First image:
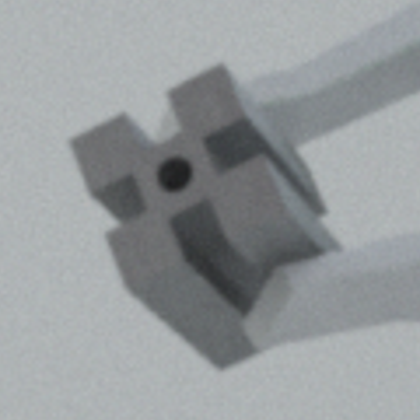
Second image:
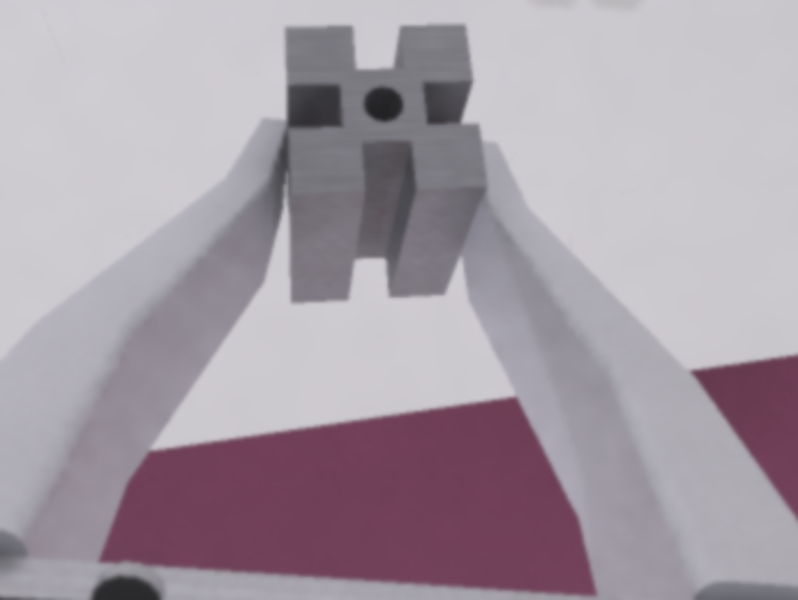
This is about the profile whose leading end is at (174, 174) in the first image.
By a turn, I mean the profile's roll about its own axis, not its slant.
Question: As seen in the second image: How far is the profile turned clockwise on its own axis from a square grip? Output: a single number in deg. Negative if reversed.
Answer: -8.9
